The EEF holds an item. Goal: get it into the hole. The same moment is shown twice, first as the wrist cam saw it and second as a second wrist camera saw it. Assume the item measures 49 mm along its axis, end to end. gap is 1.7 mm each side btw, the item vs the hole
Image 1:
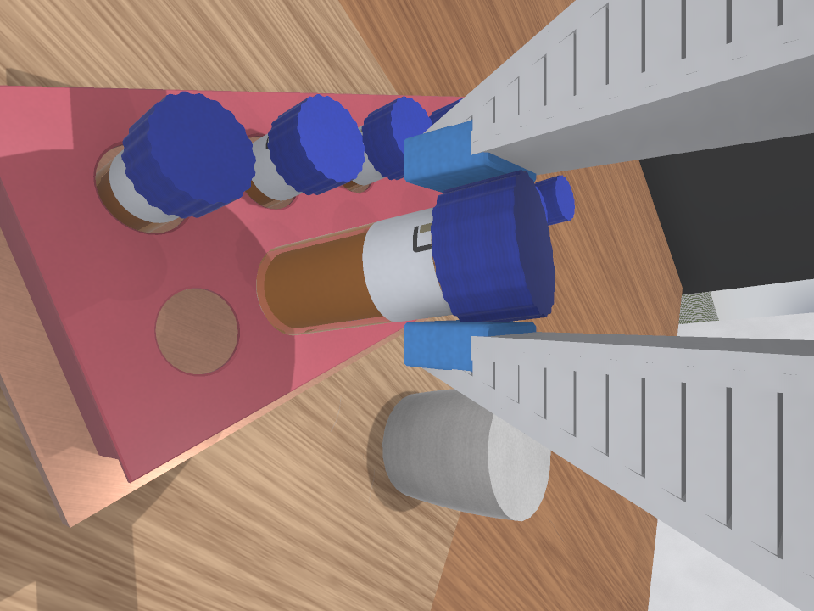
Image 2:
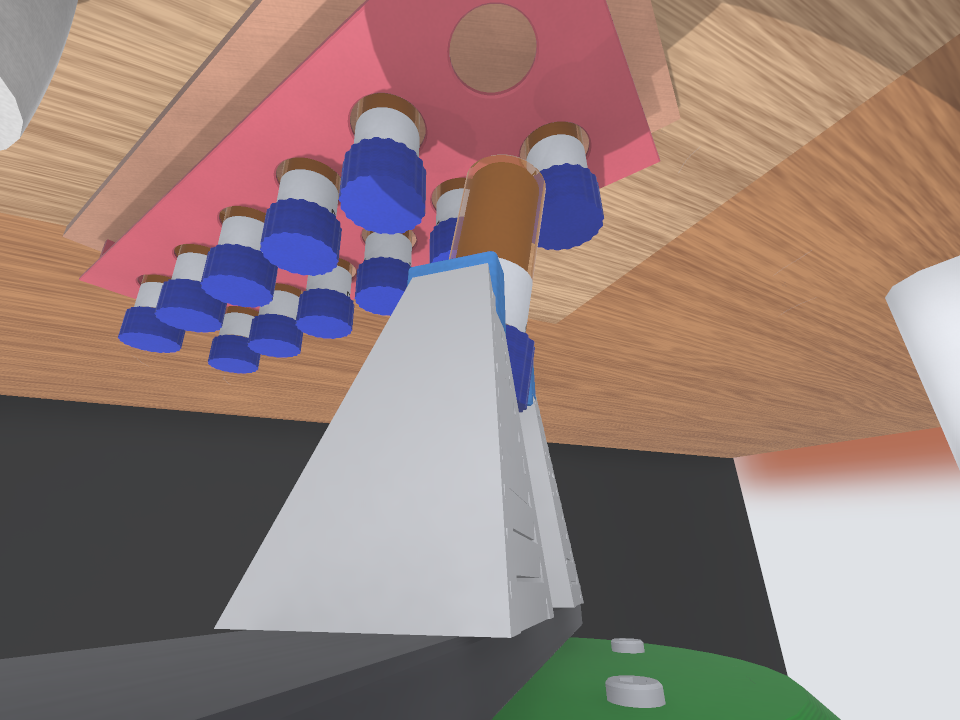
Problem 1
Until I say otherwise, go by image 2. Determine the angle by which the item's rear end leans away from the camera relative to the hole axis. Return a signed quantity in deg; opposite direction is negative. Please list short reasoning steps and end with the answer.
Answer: If it were straight, the item would be seen about 46° from end-on
It's seen about 49° from end-on
Its rear end leans 49 - 46 = 3° further from the camera, so its tip points nearer to the camera
Final answer: 3

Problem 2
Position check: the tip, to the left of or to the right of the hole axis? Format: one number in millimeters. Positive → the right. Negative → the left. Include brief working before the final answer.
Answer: Tip at (506, 182), hole at (493, 55)
Gap along the axis ≈ 34.8 mm
Pushed straight in, it lands at (498, 73)
Its miss has a component of 4.1 px to the right
Scale that way ≈ 4.16 px/mm
Offset = 4.1 / 4.16 = 1.0 mm
Final answer: 1.0

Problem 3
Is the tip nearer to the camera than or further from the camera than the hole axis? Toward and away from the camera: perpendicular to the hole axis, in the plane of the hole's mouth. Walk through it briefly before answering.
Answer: Image 2: tip at (506, 182), hole at (493, 55)
Image 1: tip at (286, 291), hole at (201, 330)
Let g be the gap along the axis, d the offset away from image 2's camera, and s the offset to the right in image 2
s ≈ 1.0 mm
In image 2 it looks 22.4 mm out along the axis: 0.54 g + 0.84 d - 0.01 s = 22.4
In image 1 it looks -4.5 mm across the axis (down is positive): -0.95 d - 0.31 s = -4.5
Solving: g = 34.6 mm, d = 4.4 mm
Final answer: further

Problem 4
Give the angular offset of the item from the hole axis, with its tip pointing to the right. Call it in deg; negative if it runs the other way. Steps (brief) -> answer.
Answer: Tip at (506, 182)
10 mm back along its center line: (499, 221)
If it were straight, that would be at (508, 219)
The difference has a component of 9.7 px to the left
At about 4.82 px/mm, that's 9.7 / 4.82 = 2.0 mm
Its rear end leans asin(2.0 / 10) = 12° that way, so its tip points to the right
Final answer: 12
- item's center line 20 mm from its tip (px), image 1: (373, 274)
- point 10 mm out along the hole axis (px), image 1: (223, 326)
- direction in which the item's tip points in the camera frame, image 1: [-0.87, 0.13, 0.48]
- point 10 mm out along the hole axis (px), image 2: (495, 84)
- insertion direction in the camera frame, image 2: [-0.03, -0.93, 0.37]
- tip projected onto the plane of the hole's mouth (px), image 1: (199, 311)
